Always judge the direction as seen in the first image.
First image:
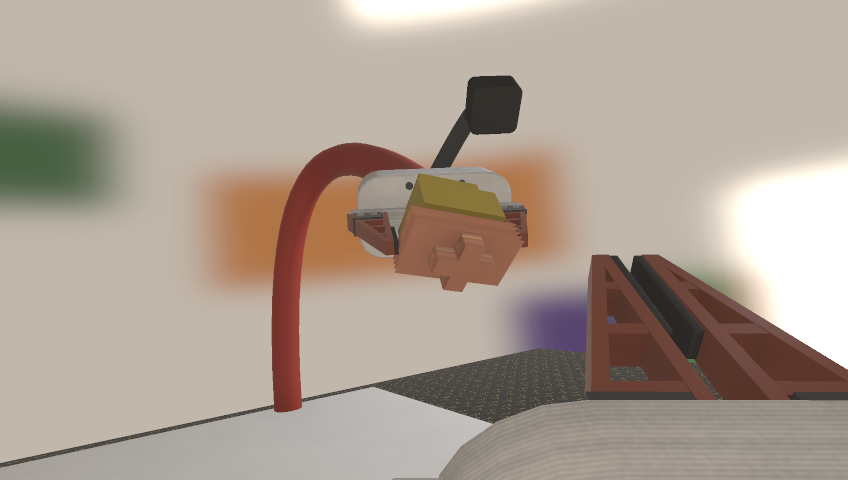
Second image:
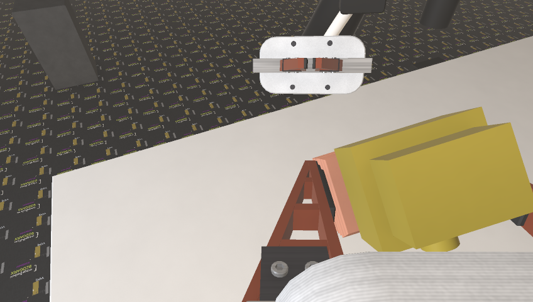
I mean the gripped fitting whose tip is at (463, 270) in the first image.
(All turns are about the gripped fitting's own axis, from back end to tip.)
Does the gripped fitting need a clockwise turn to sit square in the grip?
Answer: no
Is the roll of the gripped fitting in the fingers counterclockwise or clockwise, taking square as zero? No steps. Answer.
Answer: clockwise
